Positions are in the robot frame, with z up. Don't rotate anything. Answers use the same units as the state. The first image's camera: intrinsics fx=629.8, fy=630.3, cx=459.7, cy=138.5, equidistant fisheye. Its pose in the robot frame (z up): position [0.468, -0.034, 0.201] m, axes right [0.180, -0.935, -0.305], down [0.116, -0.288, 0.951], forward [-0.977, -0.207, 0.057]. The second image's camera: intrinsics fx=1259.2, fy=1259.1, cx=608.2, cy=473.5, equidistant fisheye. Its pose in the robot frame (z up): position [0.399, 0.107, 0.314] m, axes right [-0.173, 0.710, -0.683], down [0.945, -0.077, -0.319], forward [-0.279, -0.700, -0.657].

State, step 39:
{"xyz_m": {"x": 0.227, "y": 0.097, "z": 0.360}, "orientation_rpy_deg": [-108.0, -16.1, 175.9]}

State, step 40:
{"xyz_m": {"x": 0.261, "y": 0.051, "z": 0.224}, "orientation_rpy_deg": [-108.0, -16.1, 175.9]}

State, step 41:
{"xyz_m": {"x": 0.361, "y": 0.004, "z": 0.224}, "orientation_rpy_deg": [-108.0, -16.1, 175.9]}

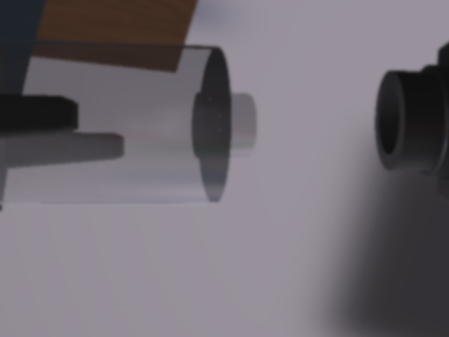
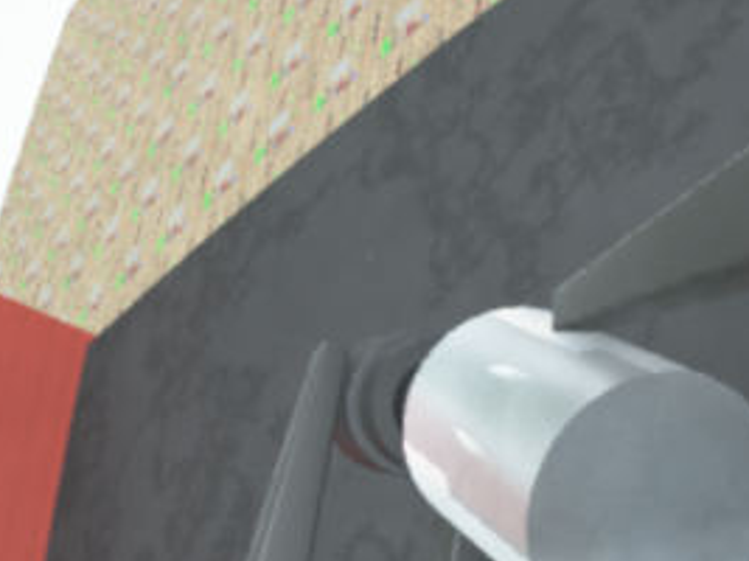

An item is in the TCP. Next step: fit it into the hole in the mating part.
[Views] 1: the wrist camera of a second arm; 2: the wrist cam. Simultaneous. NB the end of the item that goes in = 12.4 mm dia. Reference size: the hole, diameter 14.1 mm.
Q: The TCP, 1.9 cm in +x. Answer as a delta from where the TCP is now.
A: {"x": 0.019, "y": 0.000, "z": 0.000}

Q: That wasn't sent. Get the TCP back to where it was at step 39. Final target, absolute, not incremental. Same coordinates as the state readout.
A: {"x": 0.227, "y": 0.097, "z": 0.360}

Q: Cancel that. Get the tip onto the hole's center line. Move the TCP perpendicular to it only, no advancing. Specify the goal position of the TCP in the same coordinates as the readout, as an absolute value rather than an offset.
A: {"x": 0.360, "y": 0.005, "z": 0.223}
